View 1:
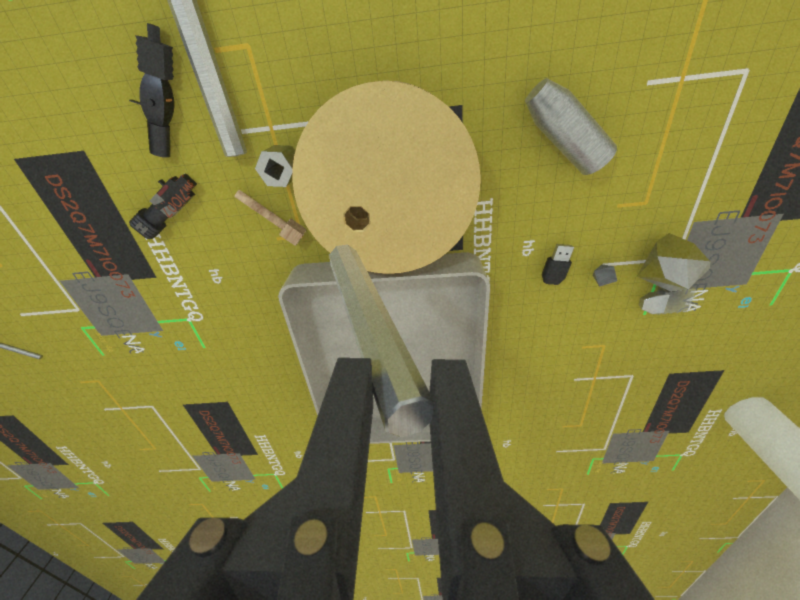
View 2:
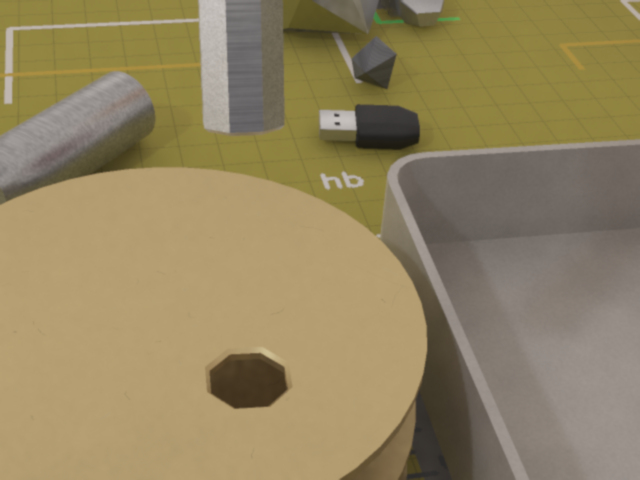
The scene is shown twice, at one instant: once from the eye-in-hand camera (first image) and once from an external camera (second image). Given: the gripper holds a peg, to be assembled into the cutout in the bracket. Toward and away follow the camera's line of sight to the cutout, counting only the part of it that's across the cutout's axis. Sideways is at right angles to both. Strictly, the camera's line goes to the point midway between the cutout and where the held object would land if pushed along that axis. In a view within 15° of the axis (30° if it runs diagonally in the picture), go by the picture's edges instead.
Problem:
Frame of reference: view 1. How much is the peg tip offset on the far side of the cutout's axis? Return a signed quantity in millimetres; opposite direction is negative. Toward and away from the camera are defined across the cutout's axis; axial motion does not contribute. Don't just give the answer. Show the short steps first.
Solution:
View 1: tip at x=343, y=257, cutout at x=356, y=219
View 2: tip at x=243, y=127, cutout at x=248, y=376
Let g be the gap along the axis, d the offset away from view 1's camera, and s the offset to the right in view 1
s ≈ -0.2 mm
In view 1 it looks 18.8 mm out along the axis: 0.36 g + 0.93 d = 18.8
In view 2 it looks 40.0 mm out along the axis: 0.71 g - 0.21 d + 0.67 s = 40.0
Solving: g = 56.1 mm, d = -1.5 mm
So: -1.5
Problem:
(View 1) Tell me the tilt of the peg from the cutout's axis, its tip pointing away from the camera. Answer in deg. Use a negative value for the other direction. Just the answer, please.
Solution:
8
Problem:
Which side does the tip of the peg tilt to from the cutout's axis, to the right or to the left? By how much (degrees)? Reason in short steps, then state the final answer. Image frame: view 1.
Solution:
Tip at x=343, y=257
50 mm back along its center line: x=367, y=313
If it were straight, that would be at x=321, y=320
The difference has a component of 40.6 px to the right
At about 2.87 px/mm, that's 40.6 / 2.87 = 14.1 mm
Its rear end leans asin(14.1 / 50) = 16° that way, so its tip points to the left
So: Left, 16°
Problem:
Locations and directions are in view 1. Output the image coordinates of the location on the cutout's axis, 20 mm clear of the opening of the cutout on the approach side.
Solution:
x=352, y=231
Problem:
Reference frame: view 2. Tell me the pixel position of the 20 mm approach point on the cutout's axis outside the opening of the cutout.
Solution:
x=250, y=298
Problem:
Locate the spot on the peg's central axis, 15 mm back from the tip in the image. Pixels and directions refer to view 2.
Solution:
x=240, y=33
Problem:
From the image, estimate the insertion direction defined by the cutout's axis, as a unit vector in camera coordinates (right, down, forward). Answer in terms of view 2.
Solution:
[-0.05, 0.80, 0.60]
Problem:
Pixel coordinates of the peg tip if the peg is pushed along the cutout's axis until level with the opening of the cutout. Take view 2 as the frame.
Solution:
x=239, y=375
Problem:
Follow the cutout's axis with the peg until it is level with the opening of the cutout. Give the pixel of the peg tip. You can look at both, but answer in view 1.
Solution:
x=357, y=216
